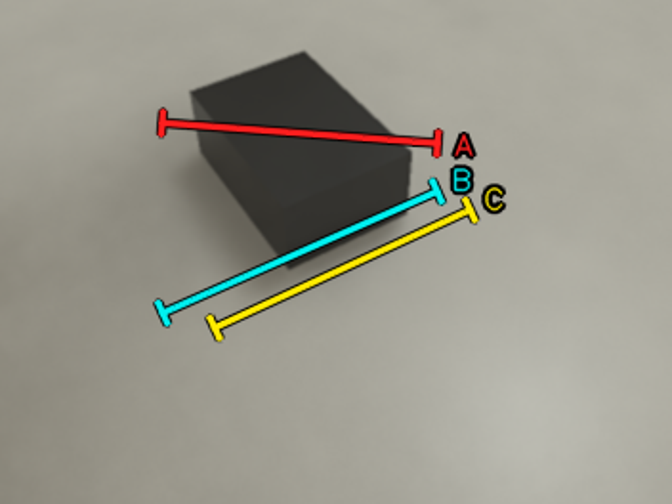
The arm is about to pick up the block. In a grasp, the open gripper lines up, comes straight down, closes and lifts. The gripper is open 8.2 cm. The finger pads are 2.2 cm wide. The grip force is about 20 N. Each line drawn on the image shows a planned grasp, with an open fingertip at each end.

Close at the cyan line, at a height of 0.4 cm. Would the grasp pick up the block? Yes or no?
Yes
